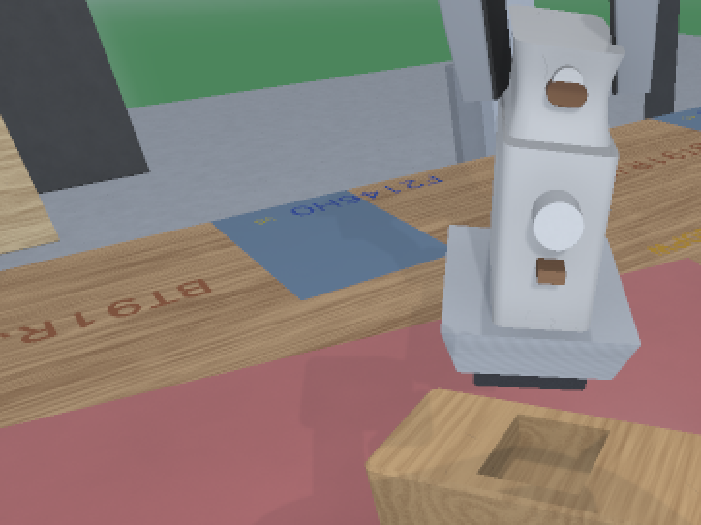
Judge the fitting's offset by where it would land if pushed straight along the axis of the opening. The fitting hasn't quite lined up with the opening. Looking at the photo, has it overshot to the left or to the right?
It has overshot to the left.
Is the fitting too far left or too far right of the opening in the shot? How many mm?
Left, 2.9 mm
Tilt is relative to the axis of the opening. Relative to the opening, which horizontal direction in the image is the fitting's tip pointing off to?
Left
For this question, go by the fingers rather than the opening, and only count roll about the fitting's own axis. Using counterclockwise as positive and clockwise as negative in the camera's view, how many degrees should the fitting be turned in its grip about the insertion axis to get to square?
-12°
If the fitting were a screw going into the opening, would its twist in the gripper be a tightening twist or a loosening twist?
It would be a loosening twist of 12 degrees.
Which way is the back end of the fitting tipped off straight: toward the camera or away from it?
The back end is tipped toward the camera.
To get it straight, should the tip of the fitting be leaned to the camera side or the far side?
Lean it 3° to the camera side.
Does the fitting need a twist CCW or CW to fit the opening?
It needs a 25° twist CW.
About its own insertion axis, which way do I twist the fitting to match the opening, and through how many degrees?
Clockwise, through 25 degrees.
